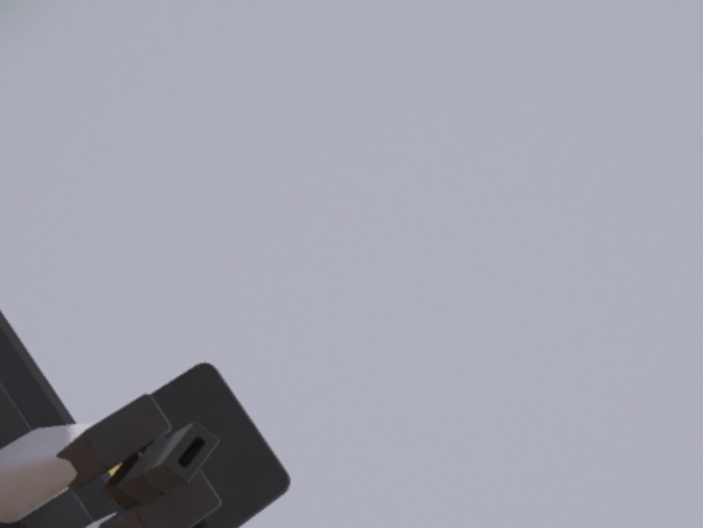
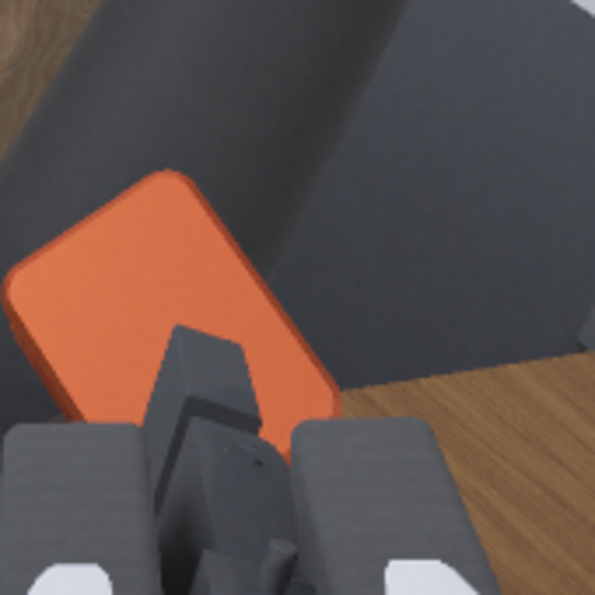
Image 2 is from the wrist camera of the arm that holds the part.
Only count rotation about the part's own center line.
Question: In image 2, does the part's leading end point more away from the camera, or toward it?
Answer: away
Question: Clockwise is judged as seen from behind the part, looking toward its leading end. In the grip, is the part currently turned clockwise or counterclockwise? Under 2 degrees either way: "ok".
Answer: clockwise
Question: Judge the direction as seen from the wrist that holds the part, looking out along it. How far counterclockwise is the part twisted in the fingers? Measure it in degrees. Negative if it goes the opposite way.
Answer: -18.9
